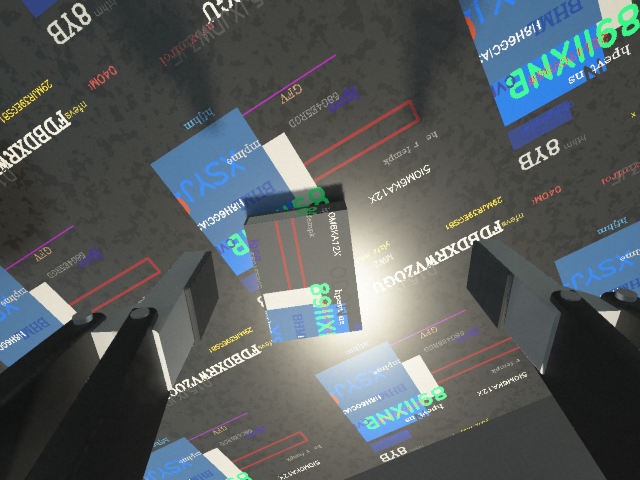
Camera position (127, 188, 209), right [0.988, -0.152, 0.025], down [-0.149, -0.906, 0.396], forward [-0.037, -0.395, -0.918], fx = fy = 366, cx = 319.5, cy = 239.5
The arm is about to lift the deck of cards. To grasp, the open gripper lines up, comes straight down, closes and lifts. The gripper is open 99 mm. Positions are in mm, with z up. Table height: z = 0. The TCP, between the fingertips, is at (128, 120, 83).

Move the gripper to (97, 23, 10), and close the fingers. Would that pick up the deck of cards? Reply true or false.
false

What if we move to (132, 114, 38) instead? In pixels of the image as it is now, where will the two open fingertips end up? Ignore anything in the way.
(246, 240) and (441, 232)

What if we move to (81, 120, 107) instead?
(57, 331) and (355, 319)

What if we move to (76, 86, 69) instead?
(132, 339) and (344, 331)

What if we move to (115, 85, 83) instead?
(206, 350) and (437, 341)

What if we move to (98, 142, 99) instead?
(92, 254) and (395, 242)

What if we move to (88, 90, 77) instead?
(145, 341) and (370, 332)

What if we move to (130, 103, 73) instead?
(234, 297) and (462, 287)
